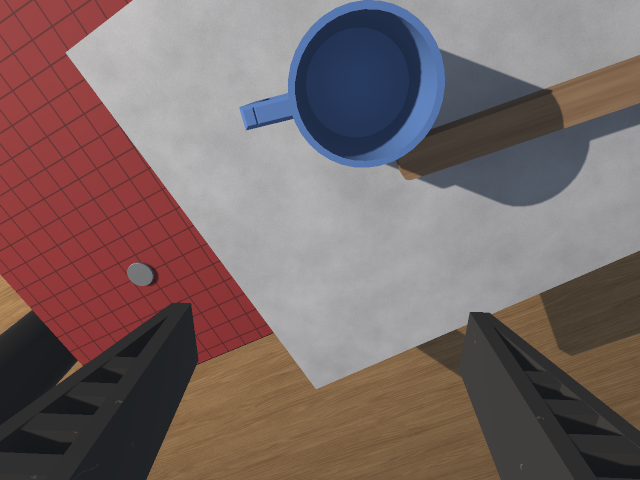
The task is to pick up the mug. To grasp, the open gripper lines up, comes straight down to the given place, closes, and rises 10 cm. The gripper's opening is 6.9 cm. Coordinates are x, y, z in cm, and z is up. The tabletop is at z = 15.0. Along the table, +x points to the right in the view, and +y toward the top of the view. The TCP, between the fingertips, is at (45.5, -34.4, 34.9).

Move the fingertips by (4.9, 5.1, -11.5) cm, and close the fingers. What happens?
The fingers miss it, and close on air.
